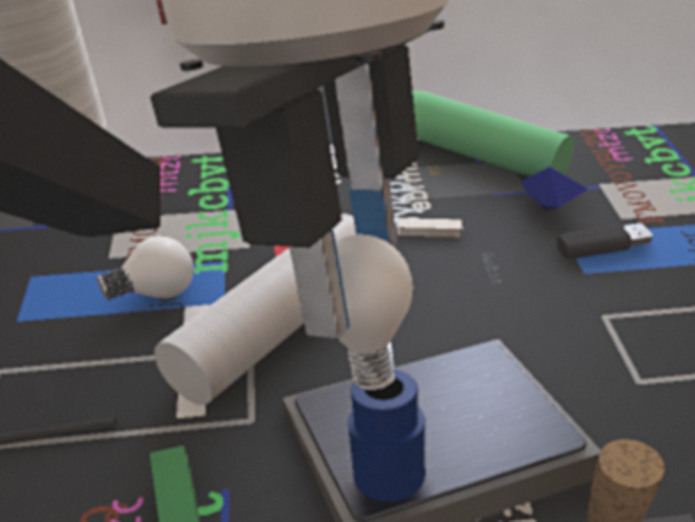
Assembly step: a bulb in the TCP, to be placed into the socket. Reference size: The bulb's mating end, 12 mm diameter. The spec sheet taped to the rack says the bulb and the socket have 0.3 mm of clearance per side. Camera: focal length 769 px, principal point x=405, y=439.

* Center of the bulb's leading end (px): x=374, y=379
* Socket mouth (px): x=384, y=387
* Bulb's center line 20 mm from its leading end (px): x=364, y=315
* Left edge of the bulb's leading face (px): x=354, y=381
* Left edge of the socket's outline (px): x=363, y=389
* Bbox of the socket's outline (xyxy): [363, 375, 404, 400]
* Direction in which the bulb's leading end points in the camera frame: [0.11, 0.81, 0.58]
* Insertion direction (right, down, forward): [0.03, 0.75, 0.66]
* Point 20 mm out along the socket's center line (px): x=380, y=333
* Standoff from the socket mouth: 14.6 mm
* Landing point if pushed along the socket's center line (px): x=377, y=419
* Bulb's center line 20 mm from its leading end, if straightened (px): x=370, y=318
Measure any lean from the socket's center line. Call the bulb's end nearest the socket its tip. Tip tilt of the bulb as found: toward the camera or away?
As found, the tip is tilted 6° toward the camera.
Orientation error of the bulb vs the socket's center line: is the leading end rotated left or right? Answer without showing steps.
Right
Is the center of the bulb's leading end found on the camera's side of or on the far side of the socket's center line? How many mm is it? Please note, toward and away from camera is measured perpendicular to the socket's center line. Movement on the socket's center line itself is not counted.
14.7 mm to the camera's side
